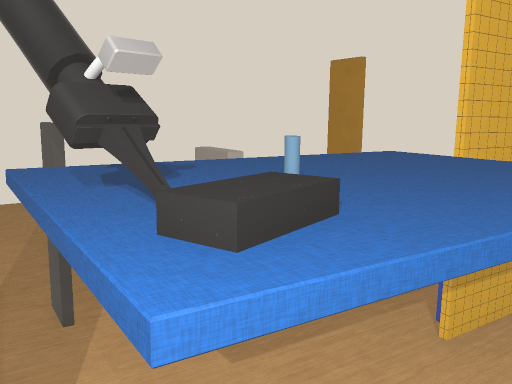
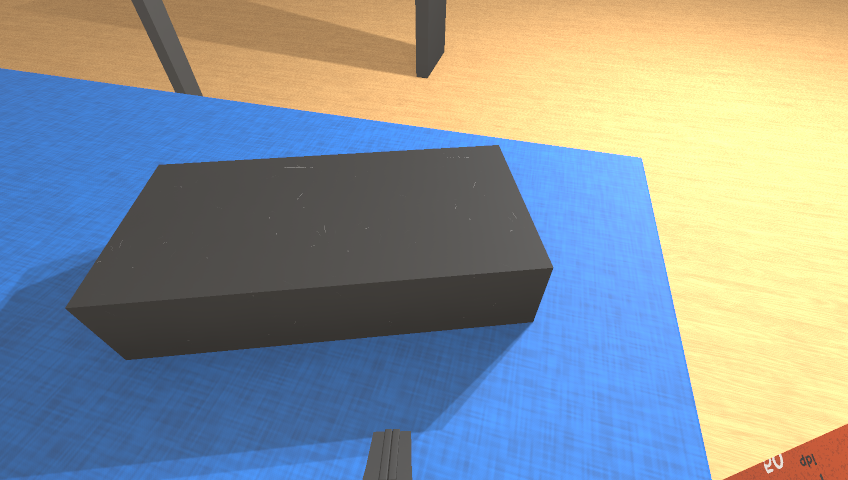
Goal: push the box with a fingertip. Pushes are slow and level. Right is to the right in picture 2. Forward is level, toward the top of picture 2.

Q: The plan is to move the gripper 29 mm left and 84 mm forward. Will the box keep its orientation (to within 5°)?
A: Yes.

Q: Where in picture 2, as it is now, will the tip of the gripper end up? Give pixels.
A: (345, 263)

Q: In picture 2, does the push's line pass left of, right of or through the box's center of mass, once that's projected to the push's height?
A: Through it

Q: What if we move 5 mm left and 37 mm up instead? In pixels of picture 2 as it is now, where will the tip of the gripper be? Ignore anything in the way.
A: (368, 403)

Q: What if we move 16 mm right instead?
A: (439, 445)
